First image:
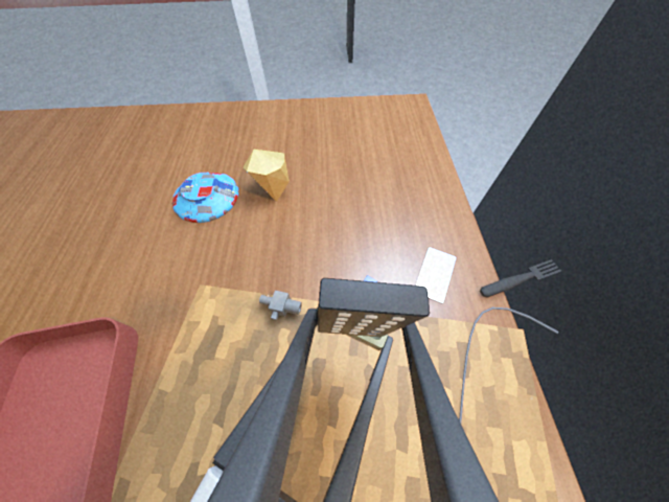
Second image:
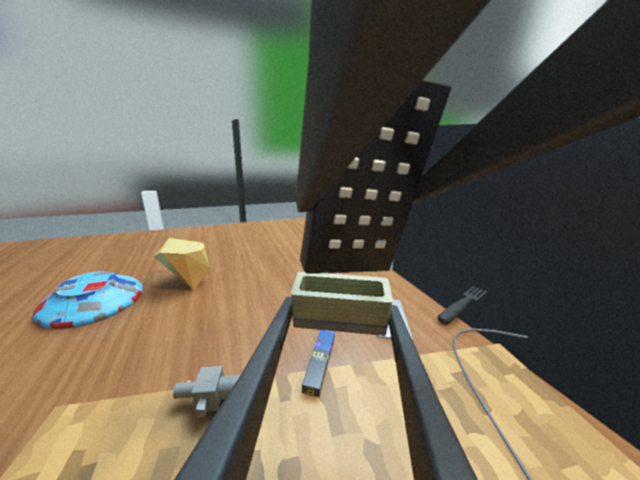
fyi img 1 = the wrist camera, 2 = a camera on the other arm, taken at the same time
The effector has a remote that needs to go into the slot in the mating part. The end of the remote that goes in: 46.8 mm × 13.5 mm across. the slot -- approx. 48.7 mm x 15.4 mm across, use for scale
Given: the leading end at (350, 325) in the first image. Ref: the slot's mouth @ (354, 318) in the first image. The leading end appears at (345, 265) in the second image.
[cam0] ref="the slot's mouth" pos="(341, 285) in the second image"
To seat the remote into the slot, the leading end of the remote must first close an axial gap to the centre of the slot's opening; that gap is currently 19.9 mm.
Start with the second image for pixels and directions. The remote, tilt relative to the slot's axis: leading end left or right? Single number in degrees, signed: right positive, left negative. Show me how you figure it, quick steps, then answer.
Leading end at (345, 265)
50 mm back along its center line: (368, 169)
If it were straight, that would be at (351, 167)
The difference has a component of 17.1 px right
At about 2.35 px/mm, that's 17.1 / 2.35 = 7.3 mm
Its tail end leans asin(7.3 / 50) = 8° that way, so its leading end points left
Final answer: -8
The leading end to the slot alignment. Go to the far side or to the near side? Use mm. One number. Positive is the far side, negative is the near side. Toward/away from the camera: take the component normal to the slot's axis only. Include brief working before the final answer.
The second image: leading end at (345, 265), slot at (341, 285)
The first image: leading end at (350, 325), slot at (354, 318)
Let g be the gap along the axis, d the offset away from the second image's camera, and s the offset to the right in the second image
s ≈ 1.4 mm
In the second image it looks 10.2 mm out along the axis: 0.8 g + 0.6 d = 10.2
In the first image it looks -4.7 mm out along the axis: 0.21 g + 0.88 d - 0.42 s = -4.7
Solving: g = 19.8 mm, d = -9.4 mm
Final answer: 9.4
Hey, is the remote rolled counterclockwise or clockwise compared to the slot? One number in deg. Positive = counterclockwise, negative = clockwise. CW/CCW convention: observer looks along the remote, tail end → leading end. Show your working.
Across its leading end, its midline runs from (303, 267) to (383, 264)
Matched to the slot, that would run from (302, 257) to (388, 274)
So it's rolled about 22° counterclockwise
Final answer: 22
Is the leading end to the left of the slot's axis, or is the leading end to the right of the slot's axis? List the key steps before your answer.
Leading end at (345, 265), slot at (341, 285)
Gap along the axis ≈ 19.9 mm
Pushed straight in, it lands at (343, 296)
Its miss has a component of 2.5 px right
Scale that way ≈ 1.77 px/mm
Offset = 2.5 / 1.77 = 1.4 mm
Final answer: right
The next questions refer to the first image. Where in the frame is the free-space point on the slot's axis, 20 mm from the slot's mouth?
(354, 312)
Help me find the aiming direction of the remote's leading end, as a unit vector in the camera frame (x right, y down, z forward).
[-0.06, 0.39, 0.92]
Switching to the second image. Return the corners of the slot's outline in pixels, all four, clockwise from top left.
(302, 275), (382, 281), (385, 297), (298, 290)
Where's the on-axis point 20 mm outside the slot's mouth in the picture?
(343, 256)
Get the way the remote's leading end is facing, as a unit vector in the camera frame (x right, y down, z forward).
[-0.16, 0.88, 0.45]
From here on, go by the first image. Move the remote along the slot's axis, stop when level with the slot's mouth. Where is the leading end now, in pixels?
(351, 330)
